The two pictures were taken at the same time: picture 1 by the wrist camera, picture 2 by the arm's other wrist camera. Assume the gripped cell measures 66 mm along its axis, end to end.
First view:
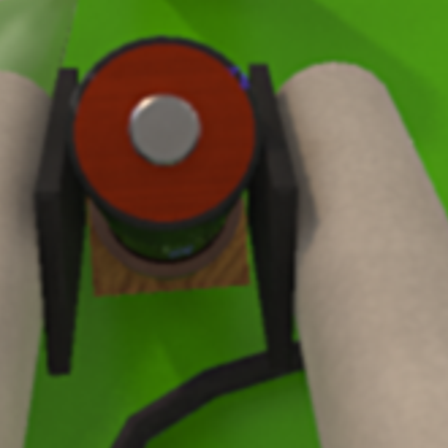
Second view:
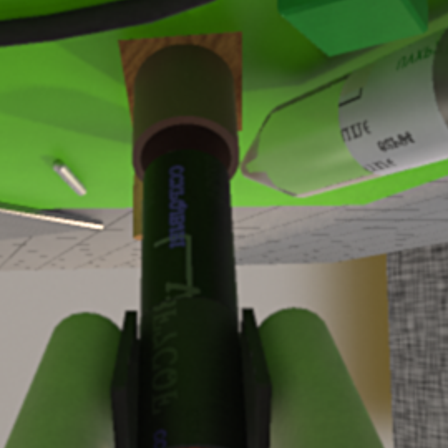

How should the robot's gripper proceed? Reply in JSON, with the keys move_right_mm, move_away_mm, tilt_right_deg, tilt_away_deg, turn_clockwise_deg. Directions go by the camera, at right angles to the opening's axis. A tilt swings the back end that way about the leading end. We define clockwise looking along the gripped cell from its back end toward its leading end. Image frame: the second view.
{"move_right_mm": 0.0, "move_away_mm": 0.0, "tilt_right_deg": 0, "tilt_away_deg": 0, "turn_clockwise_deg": 0}
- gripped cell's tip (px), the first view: (166, 196)
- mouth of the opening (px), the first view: (166, 200)
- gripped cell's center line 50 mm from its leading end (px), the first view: (165, 152)
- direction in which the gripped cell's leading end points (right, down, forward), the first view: [0.00, 0.13, 0.99]
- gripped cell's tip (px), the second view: (186, 181)
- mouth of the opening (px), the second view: (185, 160)
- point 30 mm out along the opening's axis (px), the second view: (188, 270)
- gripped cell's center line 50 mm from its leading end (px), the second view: (191, 389)
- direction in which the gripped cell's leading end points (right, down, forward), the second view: [-0.02, -0.85, 0.52]
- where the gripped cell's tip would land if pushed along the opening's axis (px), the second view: (185, 160)
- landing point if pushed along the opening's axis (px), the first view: (166, 200)
